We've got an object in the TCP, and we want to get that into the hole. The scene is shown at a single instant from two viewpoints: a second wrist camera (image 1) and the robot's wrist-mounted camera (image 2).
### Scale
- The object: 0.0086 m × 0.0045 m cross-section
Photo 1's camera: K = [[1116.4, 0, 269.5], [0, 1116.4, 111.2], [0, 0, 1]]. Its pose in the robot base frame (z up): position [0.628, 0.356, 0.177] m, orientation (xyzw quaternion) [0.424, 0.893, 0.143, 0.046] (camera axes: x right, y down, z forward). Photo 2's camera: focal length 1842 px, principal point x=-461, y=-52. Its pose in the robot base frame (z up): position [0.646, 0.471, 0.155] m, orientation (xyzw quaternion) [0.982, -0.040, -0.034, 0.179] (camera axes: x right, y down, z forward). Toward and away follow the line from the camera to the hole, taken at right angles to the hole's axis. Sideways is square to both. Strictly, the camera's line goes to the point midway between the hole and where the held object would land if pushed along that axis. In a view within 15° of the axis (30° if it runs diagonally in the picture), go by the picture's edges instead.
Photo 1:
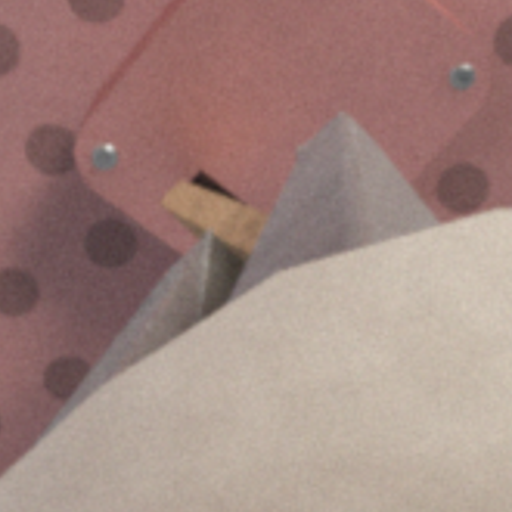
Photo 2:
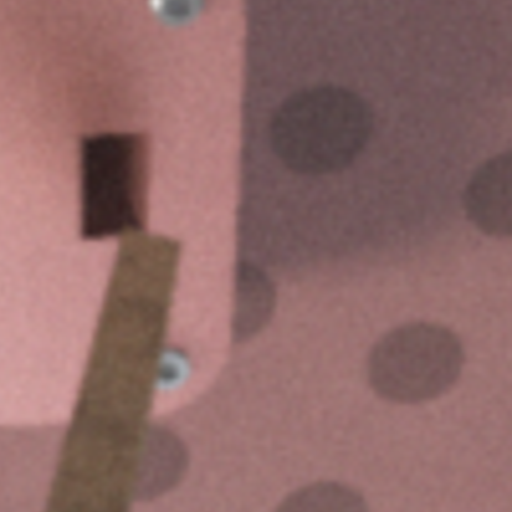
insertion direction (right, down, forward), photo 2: [0.05, -0.36, 0.93]
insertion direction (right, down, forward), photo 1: [-0.04, -0.30, 0.95]
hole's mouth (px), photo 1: x=213, y=201
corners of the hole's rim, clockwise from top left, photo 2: x=79, y=135, x=151, y=131, x=148, y=237, x=78, y=240
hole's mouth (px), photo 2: x=114, y=186
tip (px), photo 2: x=145, y=280
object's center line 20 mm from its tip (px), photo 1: x=221, y=226

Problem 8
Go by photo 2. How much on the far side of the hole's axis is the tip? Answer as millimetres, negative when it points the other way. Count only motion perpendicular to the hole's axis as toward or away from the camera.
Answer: 3.6

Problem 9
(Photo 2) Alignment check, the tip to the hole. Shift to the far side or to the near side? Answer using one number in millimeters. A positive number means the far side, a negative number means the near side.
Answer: -3.6
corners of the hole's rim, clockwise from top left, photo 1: x=200, y=169, x=250, y=206, x=226, y=233, x=176, y=196

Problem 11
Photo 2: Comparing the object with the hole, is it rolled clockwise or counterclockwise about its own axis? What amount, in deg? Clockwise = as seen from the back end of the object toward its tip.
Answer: 6° clockwise

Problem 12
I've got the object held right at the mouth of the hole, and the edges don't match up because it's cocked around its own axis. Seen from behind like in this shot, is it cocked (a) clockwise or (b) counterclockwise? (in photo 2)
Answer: a
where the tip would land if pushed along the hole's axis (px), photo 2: x=119, y=226
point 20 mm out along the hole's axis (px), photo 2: x=179, y=317
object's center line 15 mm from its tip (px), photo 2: x=120, y=386
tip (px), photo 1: x=191, y=211
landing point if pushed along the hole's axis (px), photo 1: x=192, y=189
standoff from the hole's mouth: 8.7 mm

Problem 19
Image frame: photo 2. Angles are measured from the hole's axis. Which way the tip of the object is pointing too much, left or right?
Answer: It points too much to the right.

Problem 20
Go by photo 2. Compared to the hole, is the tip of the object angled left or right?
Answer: Right.
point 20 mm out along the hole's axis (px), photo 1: x=212, y=255

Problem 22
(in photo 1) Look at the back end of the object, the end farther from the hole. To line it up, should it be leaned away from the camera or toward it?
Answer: Away

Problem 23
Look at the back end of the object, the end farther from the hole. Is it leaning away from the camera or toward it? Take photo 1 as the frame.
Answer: Toward it
